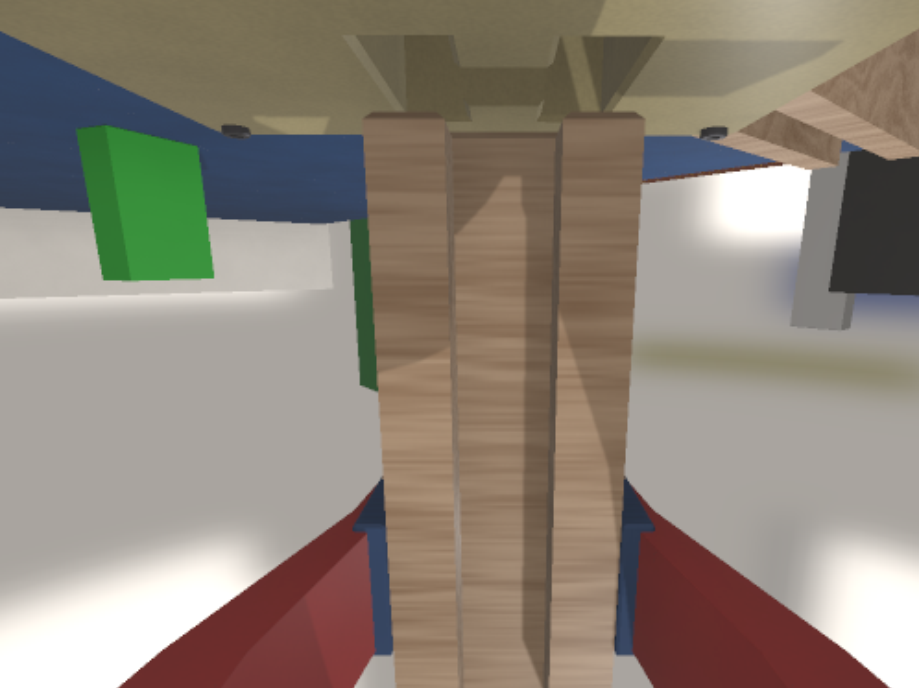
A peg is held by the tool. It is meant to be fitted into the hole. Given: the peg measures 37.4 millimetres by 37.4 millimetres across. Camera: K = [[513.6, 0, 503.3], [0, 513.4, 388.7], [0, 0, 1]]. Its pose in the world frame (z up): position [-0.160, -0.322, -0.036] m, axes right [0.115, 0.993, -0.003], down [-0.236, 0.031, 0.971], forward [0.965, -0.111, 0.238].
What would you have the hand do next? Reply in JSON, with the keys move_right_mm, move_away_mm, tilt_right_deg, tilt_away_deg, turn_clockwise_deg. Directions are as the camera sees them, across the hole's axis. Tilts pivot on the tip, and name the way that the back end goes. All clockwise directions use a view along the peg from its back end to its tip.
{"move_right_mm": 0.0, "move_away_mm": 0.1, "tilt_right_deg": 0, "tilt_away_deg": 0, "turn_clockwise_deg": 0}
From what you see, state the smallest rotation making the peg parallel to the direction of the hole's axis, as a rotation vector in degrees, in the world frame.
[0, 0, 0]
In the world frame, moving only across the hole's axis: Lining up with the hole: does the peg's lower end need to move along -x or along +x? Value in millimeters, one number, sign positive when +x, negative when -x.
0.1
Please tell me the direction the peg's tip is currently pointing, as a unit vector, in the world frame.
[0.00, 0.00, -1.00]
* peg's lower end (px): (503, 142)
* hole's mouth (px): (503, 88)
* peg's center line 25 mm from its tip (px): (503, 294)
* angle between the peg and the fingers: 90°
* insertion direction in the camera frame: [0.00, -0.97, -0.24]
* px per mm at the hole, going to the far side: 2.0
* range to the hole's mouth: 9.7 cm
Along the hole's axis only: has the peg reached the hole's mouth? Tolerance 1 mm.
no
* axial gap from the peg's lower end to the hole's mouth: 8.0 mm
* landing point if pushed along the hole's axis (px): (503, 88)
